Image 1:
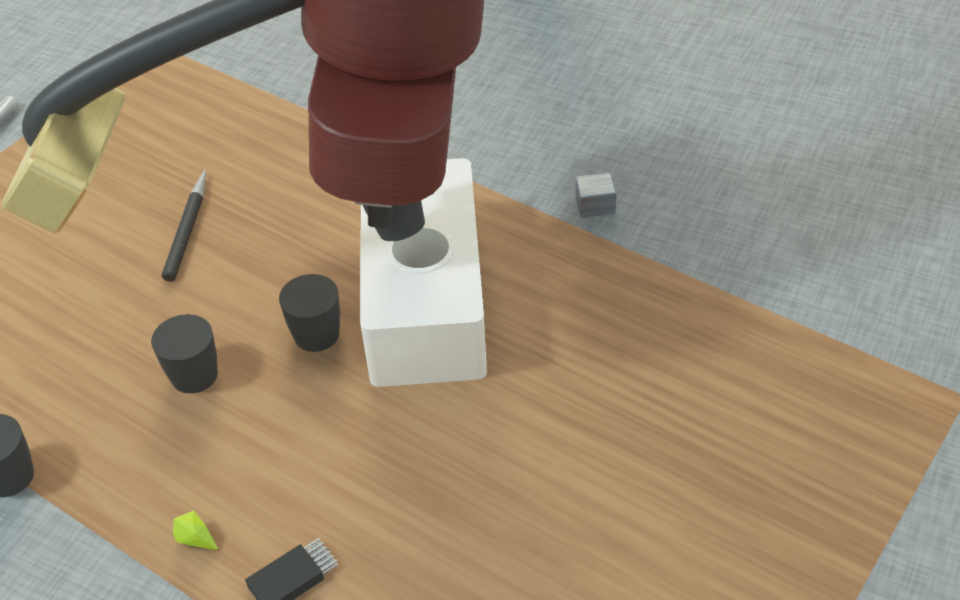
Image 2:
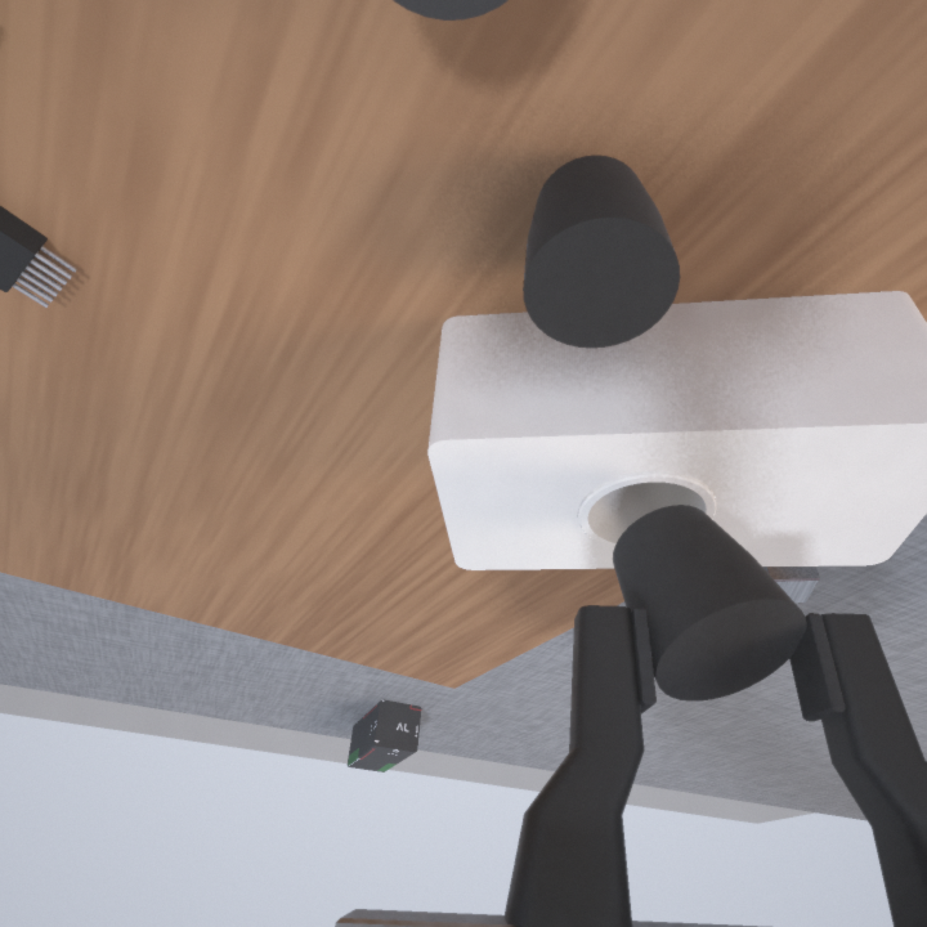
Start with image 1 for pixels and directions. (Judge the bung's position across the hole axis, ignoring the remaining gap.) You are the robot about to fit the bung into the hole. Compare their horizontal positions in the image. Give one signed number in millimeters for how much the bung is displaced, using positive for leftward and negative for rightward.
+7 mm

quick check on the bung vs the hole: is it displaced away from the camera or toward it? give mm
away from the camera, 1 mm

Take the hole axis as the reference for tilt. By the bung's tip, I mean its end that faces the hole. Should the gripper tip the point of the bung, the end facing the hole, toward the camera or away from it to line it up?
Away from it

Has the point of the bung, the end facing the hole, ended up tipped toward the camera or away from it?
Toward the camera

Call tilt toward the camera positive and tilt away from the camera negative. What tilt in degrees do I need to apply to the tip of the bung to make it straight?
-16°

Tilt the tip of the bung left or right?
Left
